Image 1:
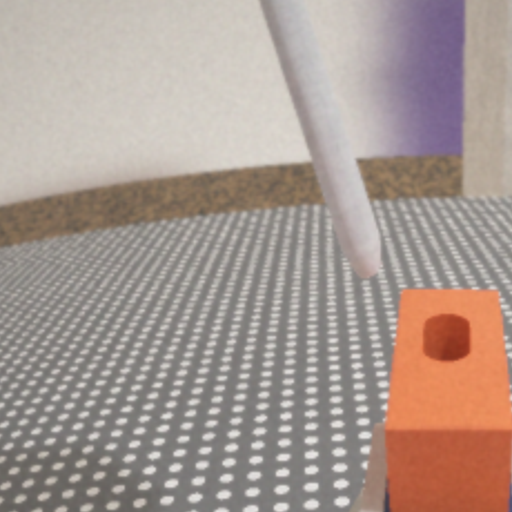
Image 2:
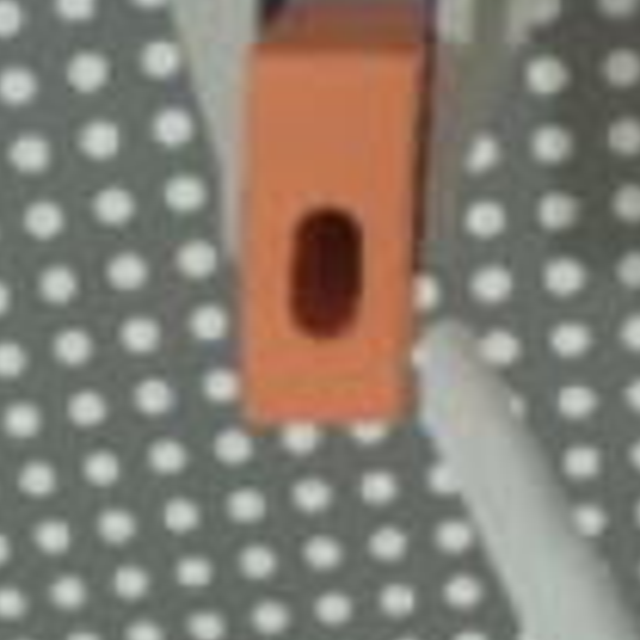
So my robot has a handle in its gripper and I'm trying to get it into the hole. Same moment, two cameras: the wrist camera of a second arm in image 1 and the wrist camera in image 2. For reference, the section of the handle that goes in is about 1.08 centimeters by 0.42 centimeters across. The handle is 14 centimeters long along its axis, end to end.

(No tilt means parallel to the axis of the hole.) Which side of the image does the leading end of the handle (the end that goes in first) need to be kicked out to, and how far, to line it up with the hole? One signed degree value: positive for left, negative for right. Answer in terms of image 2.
-17°
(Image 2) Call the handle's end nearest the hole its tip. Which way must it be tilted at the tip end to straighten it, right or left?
right
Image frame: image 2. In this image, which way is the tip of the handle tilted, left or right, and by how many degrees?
Left, 17 degrees
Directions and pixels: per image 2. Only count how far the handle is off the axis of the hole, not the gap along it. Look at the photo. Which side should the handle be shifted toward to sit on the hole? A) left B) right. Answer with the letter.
A
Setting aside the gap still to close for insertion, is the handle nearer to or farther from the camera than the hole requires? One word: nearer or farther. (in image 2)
farther
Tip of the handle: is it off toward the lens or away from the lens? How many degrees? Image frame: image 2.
Toward the lens, 8°
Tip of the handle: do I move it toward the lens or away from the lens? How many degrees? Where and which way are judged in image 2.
Away from the lens, 8°
